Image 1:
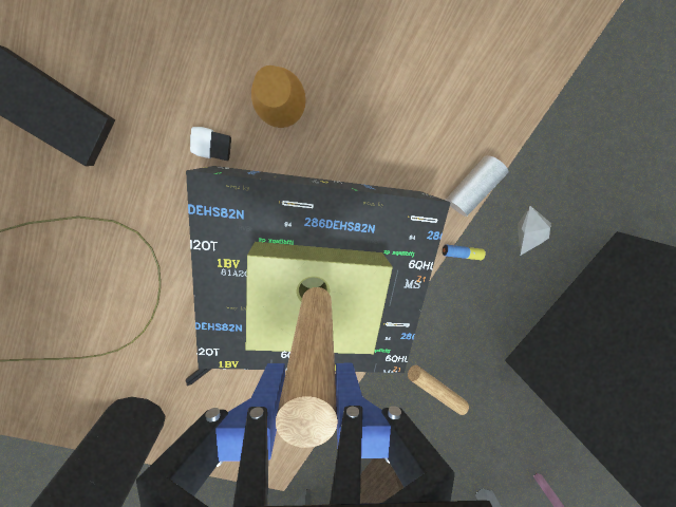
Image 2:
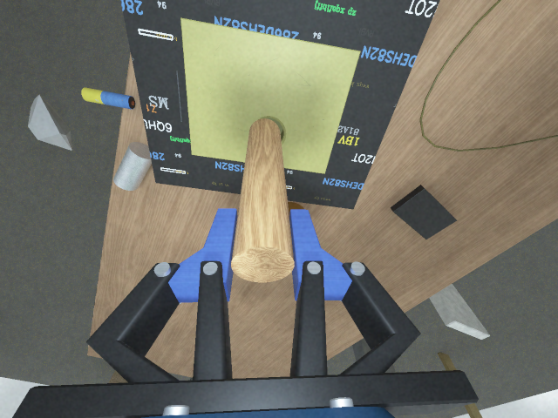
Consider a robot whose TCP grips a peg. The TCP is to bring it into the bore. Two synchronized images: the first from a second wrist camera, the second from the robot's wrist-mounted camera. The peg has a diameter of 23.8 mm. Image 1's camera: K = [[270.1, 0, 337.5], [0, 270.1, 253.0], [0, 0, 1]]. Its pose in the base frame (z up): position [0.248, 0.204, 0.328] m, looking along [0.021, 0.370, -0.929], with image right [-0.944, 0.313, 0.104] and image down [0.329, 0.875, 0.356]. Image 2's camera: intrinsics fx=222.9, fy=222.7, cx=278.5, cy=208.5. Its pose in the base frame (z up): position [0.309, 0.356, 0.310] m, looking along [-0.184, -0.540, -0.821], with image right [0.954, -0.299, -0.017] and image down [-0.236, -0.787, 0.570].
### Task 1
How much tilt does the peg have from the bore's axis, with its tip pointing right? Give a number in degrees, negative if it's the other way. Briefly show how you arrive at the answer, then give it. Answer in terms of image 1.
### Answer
Tip at [316, 301]
50 mm back along its center line: [314, 333]
If it were straight, that would be at [319, 342]
The difference has a component of 4.7 px left
At about 1.6 px/mm, that's 4.7 / 1.6 = 2.9 mm
Its rear end leans asin(2.9 / 50) = 3° that way, so its tip points right
Answer: 3
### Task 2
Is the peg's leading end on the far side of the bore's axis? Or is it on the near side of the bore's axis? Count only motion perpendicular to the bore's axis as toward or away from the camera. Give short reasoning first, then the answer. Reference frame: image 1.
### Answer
Image 1: tip at [316, 301], bore at [313, 291]
Image 2: tip at [264, 134], bore at [268, 134]
Let g be the gap along the axis, d the offset away from image 1's camera, and s the offset to the right in image 1
s ≈ 2.5 mm
In image 1 it looks 7.8 mm out along the axis: 0.48 g + 0.88 d - 0.01 s = 7.8
In image 2 it looks 0.7 mm out along the axis: 0.29 g - 0.94 d + 0.2 s = 0.7
Solving: g = 10.7 mm, d = 3.1 mm
Answer: Far side
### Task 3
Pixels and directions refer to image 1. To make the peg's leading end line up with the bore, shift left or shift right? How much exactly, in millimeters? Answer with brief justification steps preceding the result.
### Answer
Tip at [316, 301], bore at [313, 291]
Gap along the axis ≈ 10.8 mm
Pushed straight in, it lands at [316, 294]
Its miss has a component of 3.0 px right
Scale that way ≈ 1.2 px/mm
Offset = 3.0 / 1.2 = 2.5 mm
Answer: Left, 2.5 mm
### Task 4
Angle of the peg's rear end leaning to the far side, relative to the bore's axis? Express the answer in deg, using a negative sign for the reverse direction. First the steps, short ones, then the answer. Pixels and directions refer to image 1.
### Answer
If it were straight, the peg would be seen about 31° from end-on
It's seen about 23° from end-on
Its rear end leans 31 - 23 = 8° to the near side, so its tip points to the far side
Answer: -8
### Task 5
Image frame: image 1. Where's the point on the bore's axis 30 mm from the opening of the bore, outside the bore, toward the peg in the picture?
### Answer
[313, 311]
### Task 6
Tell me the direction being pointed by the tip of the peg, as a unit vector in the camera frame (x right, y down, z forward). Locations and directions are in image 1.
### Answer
[-0.04, -0.23, 0.97]
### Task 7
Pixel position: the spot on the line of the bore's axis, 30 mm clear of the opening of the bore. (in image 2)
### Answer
[266, 146]
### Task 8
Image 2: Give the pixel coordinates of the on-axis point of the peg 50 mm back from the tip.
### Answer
[264, 170]
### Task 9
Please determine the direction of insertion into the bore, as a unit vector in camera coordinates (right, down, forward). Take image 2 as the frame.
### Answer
[0.02, -0.57, 0.82]
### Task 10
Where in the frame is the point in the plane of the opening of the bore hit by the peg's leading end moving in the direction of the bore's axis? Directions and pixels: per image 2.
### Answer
[265, 130]
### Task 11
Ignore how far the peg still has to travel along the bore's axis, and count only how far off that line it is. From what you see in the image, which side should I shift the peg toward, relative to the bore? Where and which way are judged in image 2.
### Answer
The right
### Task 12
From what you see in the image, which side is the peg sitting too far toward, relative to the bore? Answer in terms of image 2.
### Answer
The left
